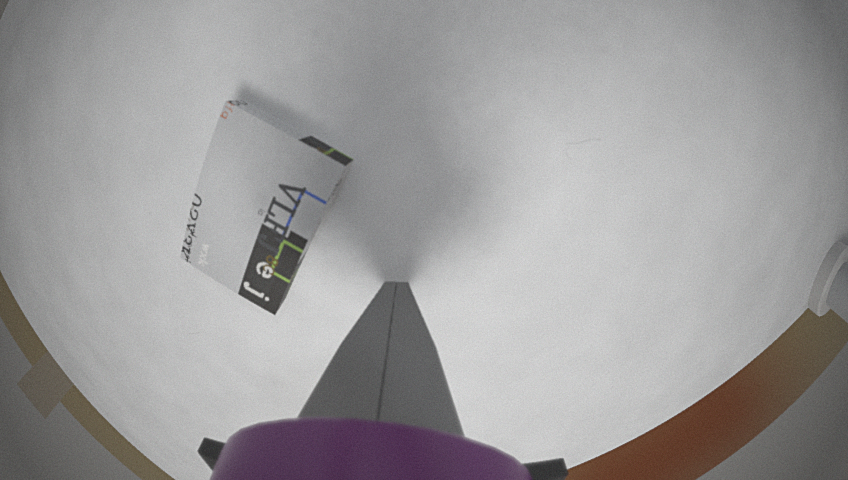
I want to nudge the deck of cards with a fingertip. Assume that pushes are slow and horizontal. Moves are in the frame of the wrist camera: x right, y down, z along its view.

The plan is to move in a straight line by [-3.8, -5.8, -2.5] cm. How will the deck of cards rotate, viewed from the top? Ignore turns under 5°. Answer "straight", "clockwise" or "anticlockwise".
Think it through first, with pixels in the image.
The push goes from [396, 290] to [305, 161].
In the image, it goes mostly up.
The center of mass is at [254, 211].
The push's line passes right of the center of mass.
Pushing up, right of the center of mass, turns it counterclockwise.
Answer: anticlockwise
